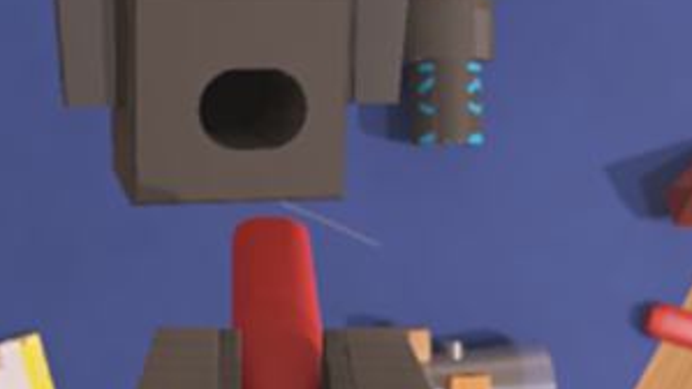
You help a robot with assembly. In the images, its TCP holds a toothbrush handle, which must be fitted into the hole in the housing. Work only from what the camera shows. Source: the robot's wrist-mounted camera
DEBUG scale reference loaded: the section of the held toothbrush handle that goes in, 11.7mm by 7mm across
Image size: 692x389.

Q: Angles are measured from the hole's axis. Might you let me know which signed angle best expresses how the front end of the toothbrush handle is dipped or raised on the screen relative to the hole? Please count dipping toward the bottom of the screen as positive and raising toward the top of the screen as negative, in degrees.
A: -12°
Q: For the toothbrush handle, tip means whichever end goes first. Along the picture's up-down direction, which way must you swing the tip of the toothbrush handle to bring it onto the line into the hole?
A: Downward
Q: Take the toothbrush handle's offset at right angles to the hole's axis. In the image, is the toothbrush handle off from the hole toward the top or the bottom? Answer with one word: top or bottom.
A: bottom
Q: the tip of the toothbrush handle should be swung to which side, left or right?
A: left
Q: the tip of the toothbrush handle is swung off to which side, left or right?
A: right
